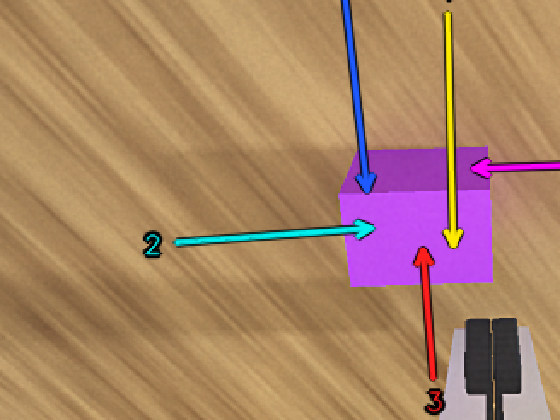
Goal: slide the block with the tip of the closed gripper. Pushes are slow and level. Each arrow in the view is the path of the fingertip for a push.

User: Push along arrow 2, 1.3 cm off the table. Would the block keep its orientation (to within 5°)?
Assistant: Yes.
